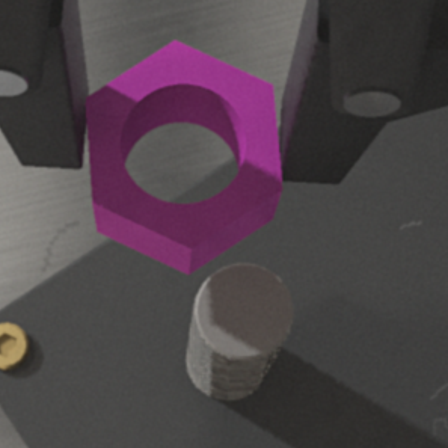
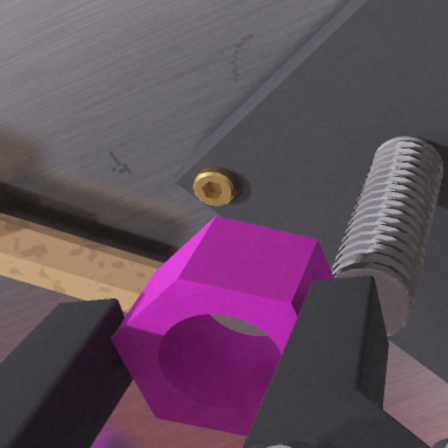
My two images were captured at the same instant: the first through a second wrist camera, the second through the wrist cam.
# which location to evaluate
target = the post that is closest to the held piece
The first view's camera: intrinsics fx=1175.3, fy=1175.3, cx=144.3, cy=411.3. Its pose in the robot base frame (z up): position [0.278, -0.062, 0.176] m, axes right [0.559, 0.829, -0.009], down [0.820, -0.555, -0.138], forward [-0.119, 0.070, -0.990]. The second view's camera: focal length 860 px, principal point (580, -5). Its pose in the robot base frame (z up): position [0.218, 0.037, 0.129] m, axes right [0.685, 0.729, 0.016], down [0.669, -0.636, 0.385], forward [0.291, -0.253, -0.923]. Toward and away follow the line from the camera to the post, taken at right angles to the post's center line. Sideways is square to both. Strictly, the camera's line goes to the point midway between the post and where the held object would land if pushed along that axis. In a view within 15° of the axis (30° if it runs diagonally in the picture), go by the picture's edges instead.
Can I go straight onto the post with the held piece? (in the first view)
Not yet. Shift the held piece 10 mm right and 11 mm closer to the camera. Then push it straight on.
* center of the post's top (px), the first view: (244, 310)
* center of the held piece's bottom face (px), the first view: (181, 177)
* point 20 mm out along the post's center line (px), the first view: (259, 265)
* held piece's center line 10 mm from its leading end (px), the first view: (183, 143)
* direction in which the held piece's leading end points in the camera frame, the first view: [0.01, 0.15, 0.99]
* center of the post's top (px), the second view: (366, 307)
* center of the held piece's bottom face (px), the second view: (254, 292)
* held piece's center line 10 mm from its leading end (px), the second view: (221, 360)
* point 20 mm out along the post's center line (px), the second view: (326, 440)
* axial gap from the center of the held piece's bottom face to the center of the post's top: 10 mm
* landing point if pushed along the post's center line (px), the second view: (281, 237)
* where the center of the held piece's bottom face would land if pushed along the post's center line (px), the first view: (179, 205)

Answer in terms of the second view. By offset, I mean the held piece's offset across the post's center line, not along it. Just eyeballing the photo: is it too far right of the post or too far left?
It's too far left.

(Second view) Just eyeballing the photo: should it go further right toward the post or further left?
It should go further right.
